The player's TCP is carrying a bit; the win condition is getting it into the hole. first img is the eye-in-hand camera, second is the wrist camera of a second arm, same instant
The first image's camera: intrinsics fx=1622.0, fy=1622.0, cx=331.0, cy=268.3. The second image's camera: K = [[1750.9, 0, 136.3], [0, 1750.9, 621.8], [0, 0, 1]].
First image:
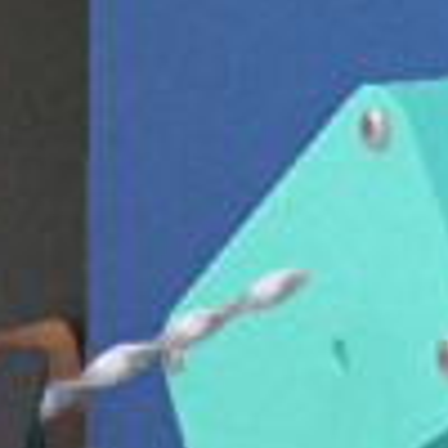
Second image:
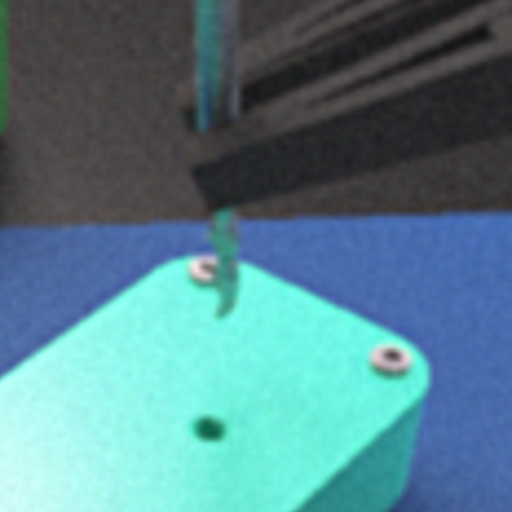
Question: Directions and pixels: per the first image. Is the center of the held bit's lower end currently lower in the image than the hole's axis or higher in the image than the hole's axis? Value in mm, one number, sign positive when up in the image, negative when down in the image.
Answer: 9

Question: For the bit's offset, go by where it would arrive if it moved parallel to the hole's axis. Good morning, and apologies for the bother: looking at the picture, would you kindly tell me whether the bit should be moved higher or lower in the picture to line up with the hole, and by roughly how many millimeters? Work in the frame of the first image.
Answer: Lower, by 9 mm

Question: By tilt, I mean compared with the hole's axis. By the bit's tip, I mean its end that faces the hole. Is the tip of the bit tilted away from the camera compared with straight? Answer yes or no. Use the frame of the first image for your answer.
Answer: no

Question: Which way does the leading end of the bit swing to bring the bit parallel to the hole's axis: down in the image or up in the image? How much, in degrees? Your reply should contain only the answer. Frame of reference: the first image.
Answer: 17.0° down

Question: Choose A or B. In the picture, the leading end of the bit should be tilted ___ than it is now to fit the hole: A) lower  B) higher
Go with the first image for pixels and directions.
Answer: A

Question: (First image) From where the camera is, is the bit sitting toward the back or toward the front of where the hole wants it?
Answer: front

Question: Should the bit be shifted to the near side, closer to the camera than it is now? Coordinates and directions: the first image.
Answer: No
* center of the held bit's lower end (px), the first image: (305, 274)
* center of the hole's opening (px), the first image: (338, 356)
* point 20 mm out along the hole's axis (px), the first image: (177, 383)
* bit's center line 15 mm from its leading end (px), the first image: (178, 336)
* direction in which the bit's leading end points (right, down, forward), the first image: [0.89, -0.43, 0.14]
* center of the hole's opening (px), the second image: (208, 428)
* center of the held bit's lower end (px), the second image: (225, 309)
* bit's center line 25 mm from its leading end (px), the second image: (221, 185)
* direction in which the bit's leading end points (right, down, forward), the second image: [0.07, 0.32, 0.95]
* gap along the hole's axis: 7 mm
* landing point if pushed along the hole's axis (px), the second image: (219, 359)
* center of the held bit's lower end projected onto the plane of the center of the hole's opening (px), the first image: (361, 266)

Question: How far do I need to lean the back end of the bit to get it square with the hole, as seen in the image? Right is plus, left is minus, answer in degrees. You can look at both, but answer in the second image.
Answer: 4.3°

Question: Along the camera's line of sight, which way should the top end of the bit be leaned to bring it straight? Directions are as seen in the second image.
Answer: Away from the camera

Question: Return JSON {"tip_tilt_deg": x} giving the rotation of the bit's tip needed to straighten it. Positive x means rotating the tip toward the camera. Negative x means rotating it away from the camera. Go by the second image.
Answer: {"tip_tilt_deg": 26.4}
